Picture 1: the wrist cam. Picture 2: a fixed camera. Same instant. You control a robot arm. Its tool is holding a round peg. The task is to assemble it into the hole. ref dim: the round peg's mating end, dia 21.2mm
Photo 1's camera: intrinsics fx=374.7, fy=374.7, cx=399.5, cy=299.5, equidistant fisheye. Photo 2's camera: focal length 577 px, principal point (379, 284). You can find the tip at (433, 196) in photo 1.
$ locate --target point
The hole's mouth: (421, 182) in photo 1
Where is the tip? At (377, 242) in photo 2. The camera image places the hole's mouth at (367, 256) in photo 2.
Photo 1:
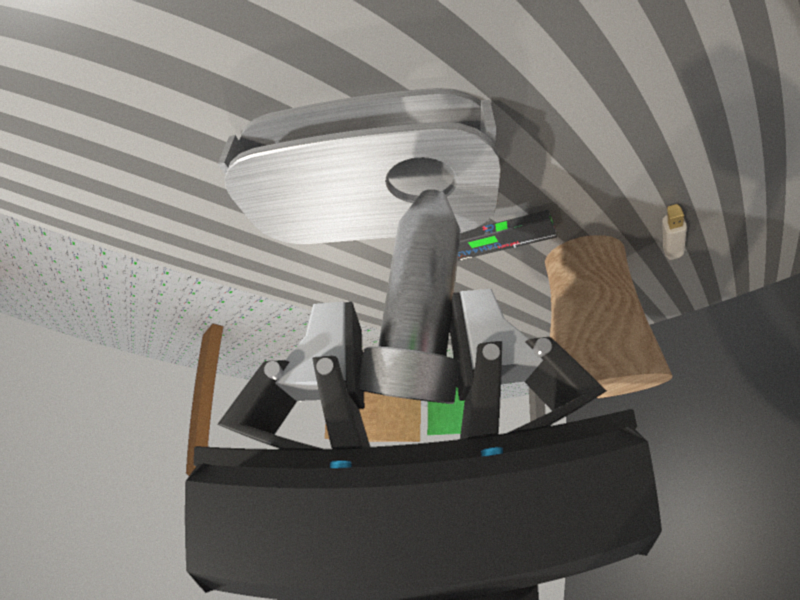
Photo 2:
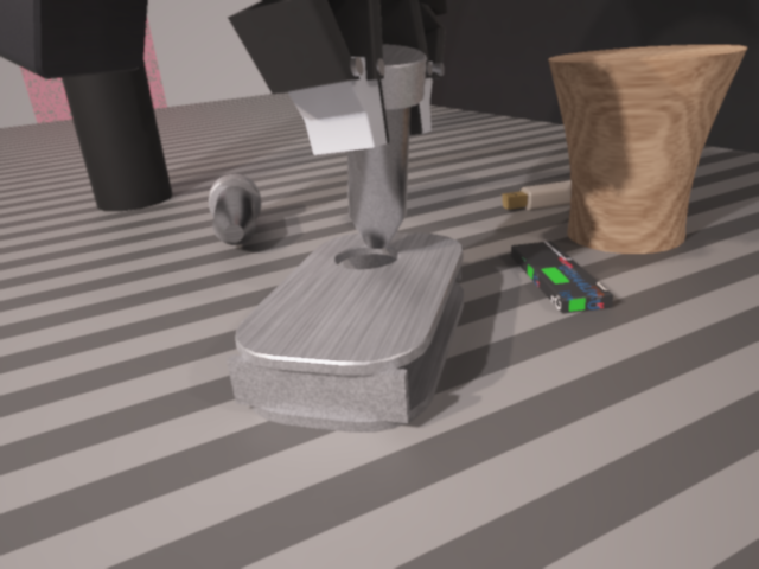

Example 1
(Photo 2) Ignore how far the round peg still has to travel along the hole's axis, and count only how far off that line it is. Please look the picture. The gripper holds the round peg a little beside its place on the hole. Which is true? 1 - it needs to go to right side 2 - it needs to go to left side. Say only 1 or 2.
2
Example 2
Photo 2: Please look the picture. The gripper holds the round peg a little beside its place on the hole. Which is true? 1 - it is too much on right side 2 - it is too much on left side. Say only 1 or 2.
1
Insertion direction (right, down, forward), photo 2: [0.08, 0.91, 0.41]
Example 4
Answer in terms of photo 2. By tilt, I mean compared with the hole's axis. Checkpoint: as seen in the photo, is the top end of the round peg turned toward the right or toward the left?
right
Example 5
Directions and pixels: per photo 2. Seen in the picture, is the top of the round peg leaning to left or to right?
right
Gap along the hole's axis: 4.1 mm
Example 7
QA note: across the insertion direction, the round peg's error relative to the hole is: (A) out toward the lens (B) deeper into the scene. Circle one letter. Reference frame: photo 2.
B
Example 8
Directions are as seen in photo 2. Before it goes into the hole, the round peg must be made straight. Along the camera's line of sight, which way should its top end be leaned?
Away from the camera
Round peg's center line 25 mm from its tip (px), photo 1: (424, 262)
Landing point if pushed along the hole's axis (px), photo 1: (433, 187)
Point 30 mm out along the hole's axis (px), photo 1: (422, 256)
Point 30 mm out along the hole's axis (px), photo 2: (359, 178)
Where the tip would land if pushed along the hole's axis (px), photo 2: (378, 252)
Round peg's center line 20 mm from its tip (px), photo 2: (377, 194)
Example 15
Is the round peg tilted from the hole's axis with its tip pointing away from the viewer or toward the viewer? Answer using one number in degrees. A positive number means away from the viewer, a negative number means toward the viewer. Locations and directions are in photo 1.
-8
